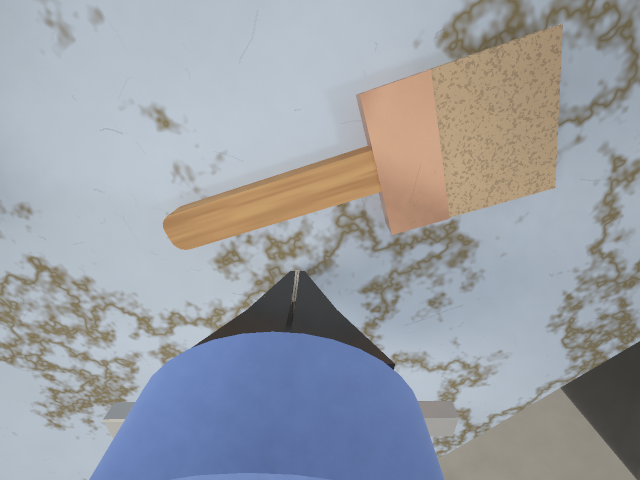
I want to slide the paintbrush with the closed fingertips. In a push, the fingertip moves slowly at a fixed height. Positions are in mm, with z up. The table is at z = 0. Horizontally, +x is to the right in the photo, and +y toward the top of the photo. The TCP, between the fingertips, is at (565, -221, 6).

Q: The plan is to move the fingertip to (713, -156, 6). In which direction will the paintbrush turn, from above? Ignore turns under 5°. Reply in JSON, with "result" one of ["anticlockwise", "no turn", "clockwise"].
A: {"result": "no turn"}

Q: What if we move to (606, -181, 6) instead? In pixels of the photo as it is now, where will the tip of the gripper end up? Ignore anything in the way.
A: (383, 210)

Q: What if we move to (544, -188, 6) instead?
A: (250, 224)
